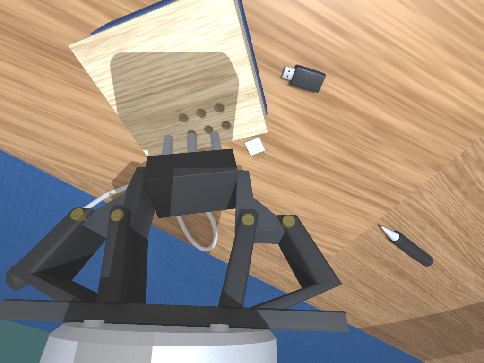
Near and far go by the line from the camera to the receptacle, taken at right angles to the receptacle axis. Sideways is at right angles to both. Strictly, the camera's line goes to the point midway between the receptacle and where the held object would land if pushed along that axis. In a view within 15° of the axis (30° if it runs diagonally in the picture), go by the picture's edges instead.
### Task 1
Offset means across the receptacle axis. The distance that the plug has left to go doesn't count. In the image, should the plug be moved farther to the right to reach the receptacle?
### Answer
Yes
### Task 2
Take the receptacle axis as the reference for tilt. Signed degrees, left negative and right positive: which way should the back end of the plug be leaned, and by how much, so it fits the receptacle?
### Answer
-12°
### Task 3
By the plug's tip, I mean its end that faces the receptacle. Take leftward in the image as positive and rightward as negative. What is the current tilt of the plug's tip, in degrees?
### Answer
12°
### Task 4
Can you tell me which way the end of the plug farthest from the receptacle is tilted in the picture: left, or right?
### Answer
Right
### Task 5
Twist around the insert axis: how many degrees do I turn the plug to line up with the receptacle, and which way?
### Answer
18°, counterclockwise
